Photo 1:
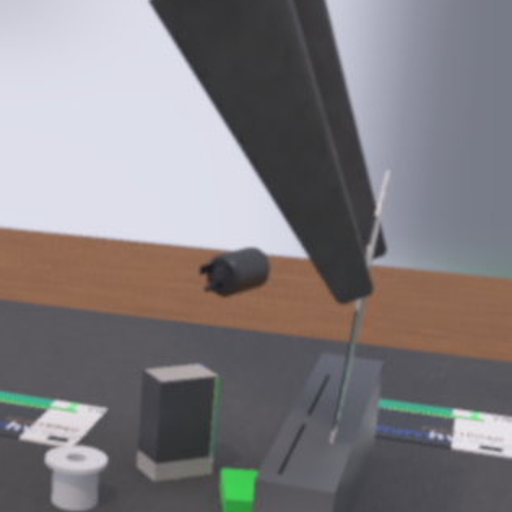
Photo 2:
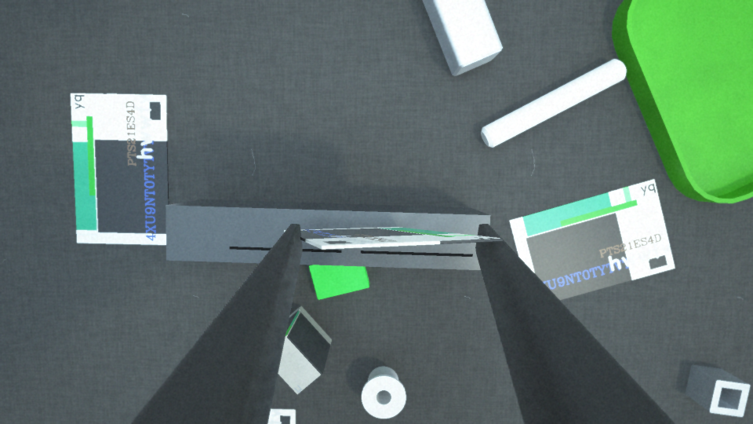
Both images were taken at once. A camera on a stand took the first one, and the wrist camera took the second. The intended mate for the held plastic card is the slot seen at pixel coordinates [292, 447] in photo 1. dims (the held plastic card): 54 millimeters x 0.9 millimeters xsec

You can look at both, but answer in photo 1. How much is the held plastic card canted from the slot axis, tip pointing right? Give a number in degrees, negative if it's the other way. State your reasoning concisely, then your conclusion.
Tip at [341, 400]
50 mm back along its center line: [362, 292]
If it were straight, that would be at [355, 274]
The difference has a component of 7.9 px right
At about 2.84 px/mm, that's 7.9 / 2.84 = 2.8 mm
Its rear end leans asin(2.8 / 50) = 3° that way, so its tip points left
Answer: -3
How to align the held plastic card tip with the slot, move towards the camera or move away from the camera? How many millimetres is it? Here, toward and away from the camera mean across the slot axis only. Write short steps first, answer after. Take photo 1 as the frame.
Photo 1: tip at [341, 400], slot at [292, 447]
Photo 2: tip at [342, 229], slot at [416, 253]
Let g be the gap along the axis, d the offset away from photo 1's camera, and s the offset to the right in photo 1
s ≈ 15.9 mm
In photo 1 it looks 20.3 mm out along the axis: 0.93 g + 0.36 d - 0.01 s = 20.3
In photo 2 it looks -25.7 mm across the axis (right is positive): -0.93 d + 0.37 s = -25.7
Solving: g = 8.9 mm, d = 34.0 mm
Answer: 34.0 mm towards
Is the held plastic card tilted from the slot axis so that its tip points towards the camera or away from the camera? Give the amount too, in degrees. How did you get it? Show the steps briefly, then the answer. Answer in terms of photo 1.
If it were straight, the held plastic card would be seen about 71° from end-on
It's seen about 52° from end-on
Its rear end leans 71 - 52 = 19° towards the camera, so its tip points away from the camera
Answer: 19° away
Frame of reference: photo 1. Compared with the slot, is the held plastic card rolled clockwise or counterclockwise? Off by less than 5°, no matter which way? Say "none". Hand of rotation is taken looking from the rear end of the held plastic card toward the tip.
none
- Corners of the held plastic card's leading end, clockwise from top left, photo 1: [349, 362], [352, 362], [332, 441], [330, 441]
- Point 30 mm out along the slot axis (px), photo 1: [300, 369]
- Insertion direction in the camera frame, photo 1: [-0.02, 0.96, 0.29]
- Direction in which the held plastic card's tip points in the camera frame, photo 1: [0.02, 0.81, 0.58]
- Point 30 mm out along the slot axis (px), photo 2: [423, 267]
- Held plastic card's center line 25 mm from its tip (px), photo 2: [357, 232]
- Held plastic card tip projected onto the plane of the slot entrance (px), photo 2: [344, 227]
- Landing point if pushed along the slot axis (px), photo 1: [339, 421]
